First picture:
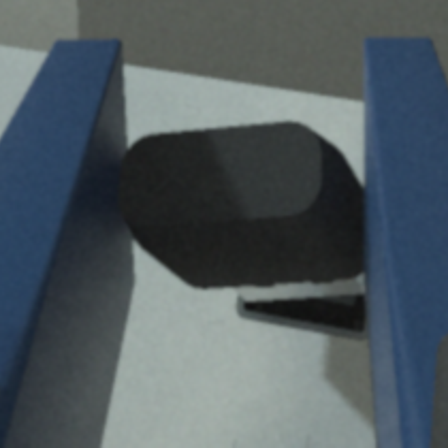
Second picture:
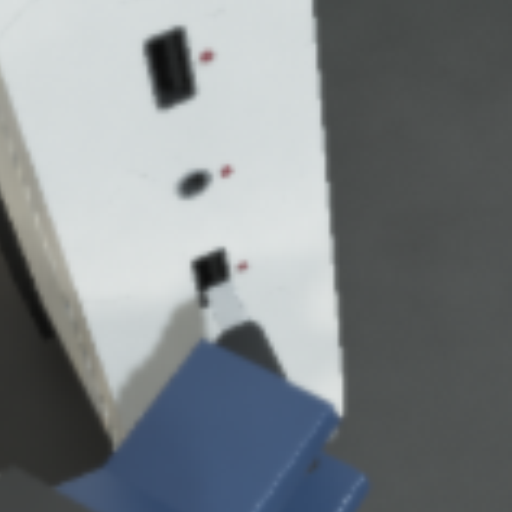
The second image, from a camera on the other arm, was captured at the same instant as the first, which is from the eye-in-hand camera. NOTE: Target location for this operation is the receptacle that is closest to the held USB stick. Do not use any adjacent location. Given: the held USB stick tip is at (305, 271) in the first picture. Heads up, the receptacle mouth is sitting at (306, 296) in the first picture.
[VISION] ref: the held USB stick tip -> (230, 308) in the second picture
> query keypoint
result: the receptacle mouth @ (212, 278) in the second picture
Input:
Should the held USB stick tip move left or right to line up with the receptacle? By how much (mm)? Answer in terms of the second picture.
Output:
0.0 mm
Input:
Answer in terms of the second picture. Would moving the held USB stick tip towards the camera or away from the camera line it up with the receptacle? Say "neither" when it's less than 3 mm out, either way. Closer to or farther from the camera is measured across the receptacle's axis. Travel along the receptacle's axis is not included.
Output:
neither
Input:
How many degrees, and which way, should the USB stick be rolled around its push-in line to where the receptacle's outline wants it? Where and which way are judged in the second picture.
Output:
10° clockwise.
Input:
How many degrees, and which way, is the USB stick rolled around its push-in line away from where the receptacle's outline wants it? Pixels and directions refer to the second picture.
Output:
10° counterclockwise.
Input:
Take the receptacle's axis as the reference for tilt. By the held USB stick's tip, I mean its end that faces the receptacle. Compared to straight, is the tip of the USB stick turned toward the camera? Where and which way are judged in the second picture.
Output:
No
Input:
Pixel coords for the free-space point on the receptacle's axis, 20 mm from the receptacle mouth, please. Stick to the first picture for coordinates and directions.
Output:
(303, 213)
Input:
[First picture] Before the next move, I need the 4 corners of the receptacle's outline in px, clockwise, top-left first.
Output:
(251, 260), (369, 281), (364, 333), (242, 310)
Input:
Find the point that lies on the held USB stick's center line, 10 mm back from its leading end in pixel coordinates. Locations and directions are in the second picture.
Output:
(247, 352)
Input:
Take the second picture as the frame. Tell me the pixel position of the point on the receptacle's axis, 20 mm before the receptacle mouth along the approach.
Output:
(267, 372)
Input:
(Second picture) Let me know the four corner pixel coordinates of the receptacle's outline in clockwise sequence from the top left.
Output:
(194, 261), (221, 249), (230, 294), (203, 306)
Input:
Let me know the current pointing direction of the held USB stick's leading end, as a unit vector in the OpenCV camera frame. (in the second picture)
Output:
[-0.32, -0.71, 0.63]
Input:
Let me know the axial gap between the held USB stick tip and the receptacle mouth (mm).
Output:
6.7 mm
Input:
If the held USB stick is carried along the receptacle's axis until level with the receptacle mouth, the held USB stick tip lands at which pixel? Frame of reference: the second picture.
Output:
(212, 278)
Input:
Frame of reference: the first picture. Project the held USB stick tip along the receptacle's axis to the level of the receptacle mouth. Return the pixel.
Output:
(306, 296)
